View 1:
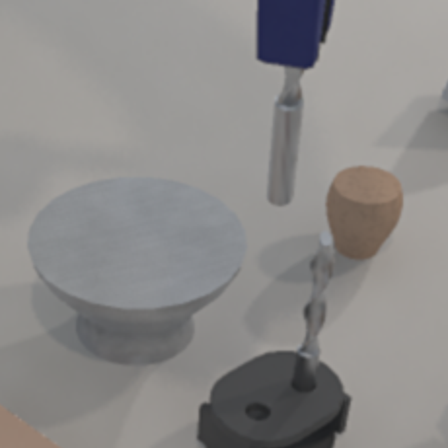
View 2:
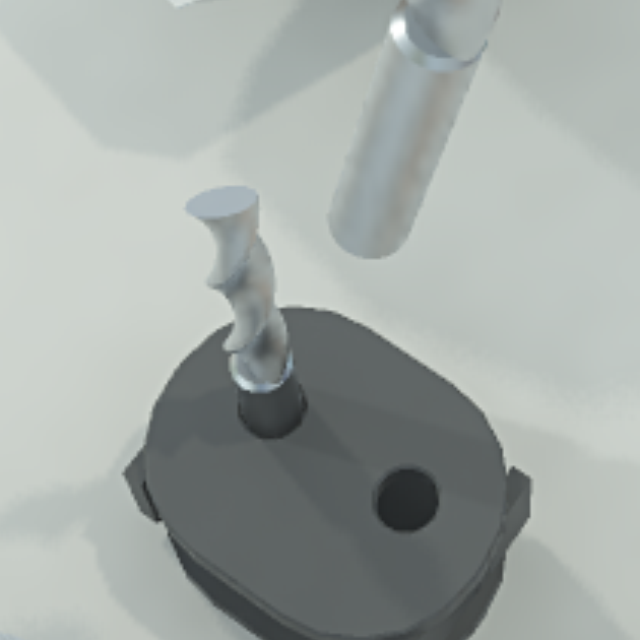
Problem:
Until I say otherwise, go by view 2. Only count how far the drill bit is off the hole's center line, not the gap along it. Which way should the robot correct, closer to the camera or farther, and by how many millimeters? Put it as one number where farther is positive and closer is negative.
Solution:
+1 mm
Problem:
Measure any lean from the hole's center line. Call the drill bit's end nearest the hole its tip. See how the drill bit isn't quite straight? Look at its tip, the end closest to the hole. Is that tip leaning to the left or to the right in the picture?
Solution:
Left
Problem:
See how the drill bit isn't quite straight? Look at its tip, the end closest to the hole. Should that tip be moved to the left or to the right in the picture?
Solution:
Right
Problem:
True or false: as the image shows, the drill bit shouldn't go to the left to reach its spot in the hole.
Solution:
True
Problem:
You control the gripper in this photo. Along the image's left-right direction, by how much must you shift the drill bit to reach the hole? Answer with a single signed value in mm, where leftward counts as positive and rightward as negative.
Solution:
-1 mm
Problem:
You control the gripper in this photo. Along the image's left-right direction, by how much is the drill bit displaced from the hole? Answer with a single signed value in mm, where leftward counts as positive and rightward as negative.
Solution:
+1 mm
